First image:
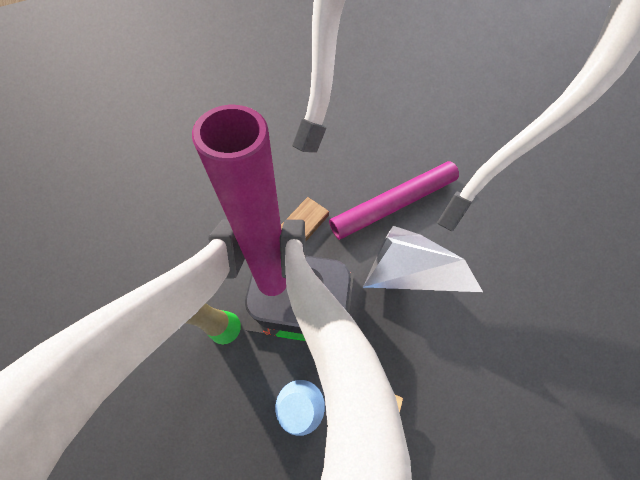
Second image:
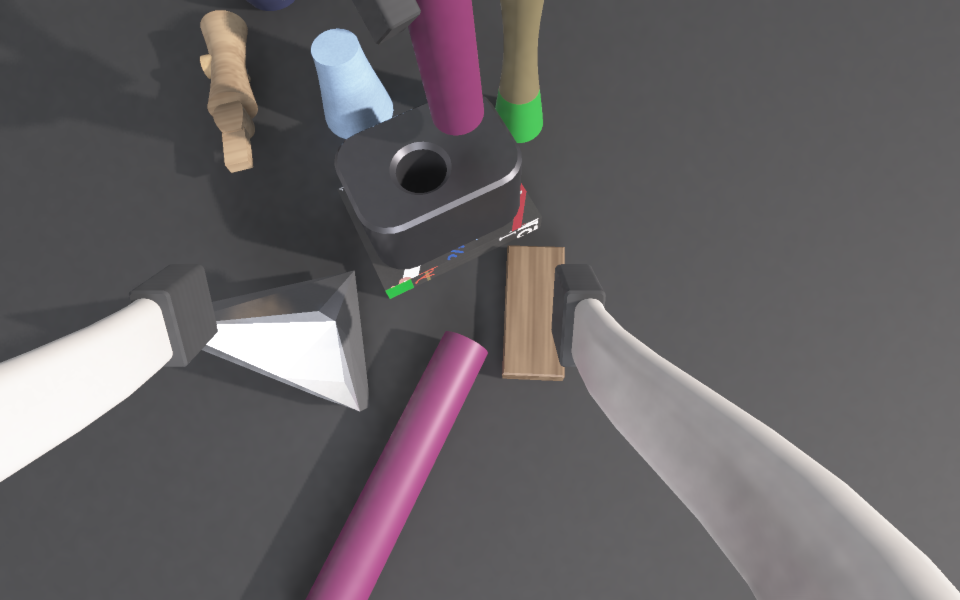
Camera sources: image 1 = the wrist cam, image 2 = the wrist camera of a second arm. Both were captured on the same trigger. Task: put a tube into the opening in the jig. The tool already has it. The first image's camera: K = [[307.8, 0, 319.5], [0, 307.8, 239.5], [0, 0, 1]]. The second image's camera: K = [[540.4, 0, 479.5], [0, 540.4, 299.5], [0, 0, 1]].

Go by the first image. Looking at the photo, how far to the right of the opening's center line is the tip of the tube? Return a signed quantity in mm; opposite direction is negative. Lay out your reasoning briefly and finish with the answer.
Bottom at x=272, y=281, opening at x=306, y=283
Gap along the axis ≈ 11.6 mm
Pushed straight in, it lands at x=275, y=287
Its miss has a component of 30.2 px left
Scale that way ≈ 1.83 px/mm
Offset = 30.2 / 1.83 = 16.5 mm
=> -16.5

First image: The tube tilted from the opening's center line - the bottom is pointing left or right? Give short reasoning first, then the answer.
Bottom at x=272, y=281
50 mm back along its center line: x=260, y=239
If it were straight, that would be at x=253, y=241
The difference has a component of 7.6 px right
At about 2.76 px/mm, that's 7.6 / 2.76 = 2.8 mm
Its top leans asin(2.8 / 50) = 3° that way, so its bottom points left
=> left
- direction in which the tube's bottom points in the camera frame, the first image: [-0.05, 0.43, 0.90]
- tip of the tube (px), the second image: x=457, y=112
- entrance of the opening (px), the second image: x=420, y=167
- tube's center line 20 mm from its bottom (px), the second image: x=448, y=65
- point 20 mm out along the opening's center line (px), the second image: x=409, y=126
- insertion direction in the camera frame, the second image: [0.05, 0.35, 0.94]
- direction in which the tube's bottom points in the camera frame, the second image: [0.08, 0.30, 0.95]
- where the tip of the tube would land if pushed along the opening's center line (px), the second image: x=460, y=136

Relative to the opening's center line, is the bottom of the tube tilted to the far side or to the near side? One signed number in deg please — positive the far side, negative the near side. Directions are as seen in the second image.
+2
